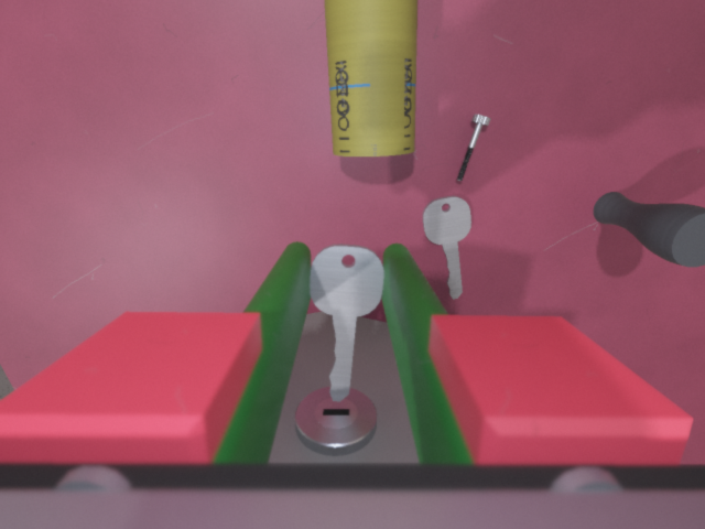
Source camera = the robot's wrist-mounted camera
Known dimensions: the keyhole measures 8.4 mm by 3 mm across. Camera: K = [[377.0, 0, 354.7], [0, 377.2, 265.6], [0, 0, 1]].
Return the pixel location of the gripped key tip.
(336, 399)

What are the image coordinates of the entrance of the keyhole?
(336, 412)

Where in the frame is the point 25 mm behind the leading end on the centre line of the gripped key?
(342, 328)

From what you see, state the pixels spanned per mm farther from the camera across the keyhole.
2.3

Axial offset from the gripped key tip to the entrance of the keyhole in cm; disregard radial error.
0.24 cm

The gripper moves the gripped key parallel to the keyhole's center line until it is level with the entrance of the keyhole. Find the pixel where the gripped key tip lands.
(336, 405)

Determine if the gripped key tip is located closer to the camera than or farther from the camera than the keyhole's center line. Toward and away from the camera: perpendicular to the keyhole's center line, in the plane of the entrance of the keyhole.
farther

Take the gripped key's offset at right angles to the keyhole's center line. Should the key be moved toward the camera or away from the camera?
toward the camera

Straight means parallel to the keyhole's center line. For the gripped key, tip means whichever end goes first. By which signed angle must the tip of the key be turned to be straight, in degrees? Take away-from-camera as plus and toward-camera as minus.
+6.3°

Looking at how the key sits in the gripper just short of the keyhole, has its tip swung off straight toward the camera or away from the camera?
Its tip has swung 6.3° toward the camera.

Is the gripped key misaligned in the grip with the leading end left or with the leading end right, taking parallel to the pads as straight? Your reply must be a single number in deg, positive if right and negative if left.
-3.9

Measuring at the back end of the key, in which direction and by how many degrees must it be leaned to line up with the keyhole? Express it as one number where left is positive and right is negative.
+4.0°

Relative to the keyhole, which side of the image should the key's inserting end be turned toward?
Right
